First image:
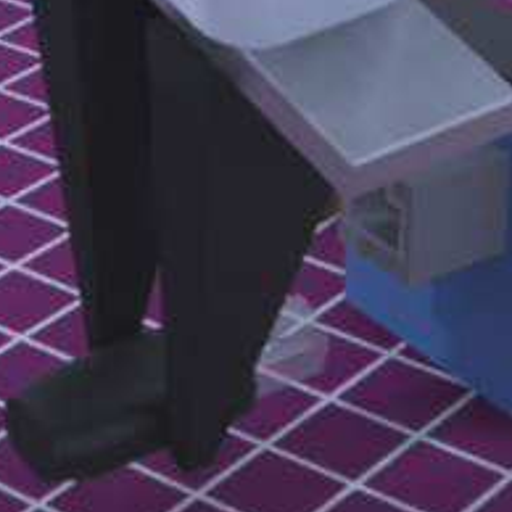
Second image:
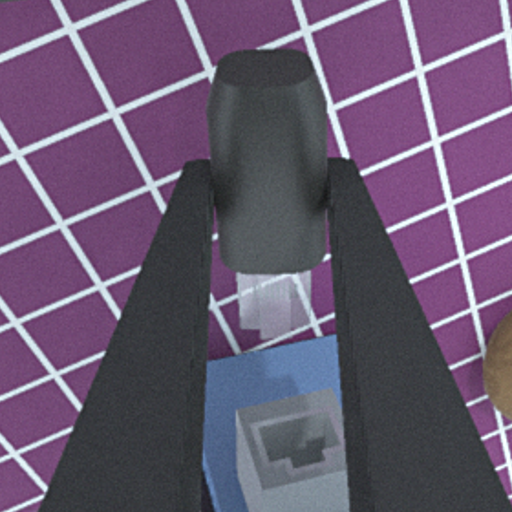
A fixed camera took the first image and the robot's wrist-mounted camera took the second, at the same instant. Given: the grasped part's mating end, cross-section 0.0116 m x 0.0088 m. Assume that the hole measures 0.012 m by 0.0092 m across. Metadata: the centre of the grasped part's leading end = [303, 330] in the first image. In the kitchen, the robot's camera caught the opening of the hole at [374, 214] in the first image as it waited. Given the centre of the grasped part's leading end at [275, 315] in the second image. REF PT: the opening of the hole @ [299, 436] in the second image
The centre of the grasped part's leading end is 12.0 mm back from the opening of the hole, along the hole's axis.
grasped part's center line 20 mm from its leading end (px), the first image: [195, 373]
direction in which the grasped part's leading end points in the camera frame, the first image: [0.83, -0.28, 0.48]
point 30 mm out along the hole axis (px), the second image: [304, 307]
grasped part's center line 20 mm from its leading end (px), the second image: [271, 226]
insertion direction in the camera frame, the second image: [-0.01, 0.77, 0.63]
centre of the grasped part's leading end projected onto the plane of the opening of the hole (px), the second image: [274, 362]
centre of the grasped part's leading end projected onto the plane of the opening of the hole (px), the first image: [368, 307]

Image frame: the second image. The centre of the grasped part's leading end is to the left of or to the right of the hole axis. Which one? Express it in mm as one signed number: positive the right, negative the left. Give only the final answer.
-4.5

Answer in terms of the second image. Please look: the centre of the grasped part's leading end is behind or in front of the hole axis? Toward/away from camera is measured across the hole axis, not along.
behind

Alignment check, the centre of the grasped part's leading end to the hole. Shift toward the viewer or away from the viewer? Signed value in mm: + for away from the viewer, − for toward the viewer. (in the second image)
-15.7

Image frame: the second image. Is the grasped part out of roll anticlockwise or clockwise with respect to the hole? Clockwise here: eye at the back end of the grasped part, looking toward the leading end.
clockwise

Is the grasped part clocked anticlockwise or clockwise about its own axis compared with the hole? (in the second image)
clockwise

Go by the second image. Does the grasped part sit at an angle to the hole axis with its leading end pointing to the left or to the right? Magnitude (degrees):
2 deg right

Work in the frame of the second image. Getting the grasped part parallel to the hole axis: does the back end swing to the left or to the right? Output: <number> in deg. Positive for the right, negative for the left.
2

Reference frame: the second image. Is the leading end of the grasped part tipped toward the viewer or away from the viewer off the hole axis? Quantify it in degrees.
1 deg away

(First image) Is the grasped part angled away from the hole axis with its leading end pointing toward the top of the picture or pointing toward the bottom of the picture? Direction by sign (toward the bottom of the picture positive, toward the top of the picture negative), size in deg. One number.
-2

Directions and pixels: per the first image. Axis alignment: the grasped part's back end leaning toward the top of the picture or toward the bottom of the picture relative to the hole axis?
down
